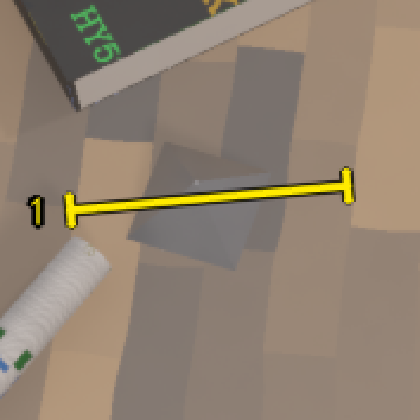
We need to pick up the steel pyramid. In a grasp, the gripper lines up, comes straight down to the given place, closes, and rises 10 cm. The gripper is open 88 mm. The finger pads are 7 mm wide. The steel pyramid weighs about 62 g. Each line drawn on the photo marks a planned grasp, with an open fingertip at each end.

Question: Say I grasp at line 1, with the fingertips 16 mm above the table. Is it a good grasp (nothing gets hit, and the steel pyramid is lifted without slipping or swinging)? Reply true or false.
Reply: false
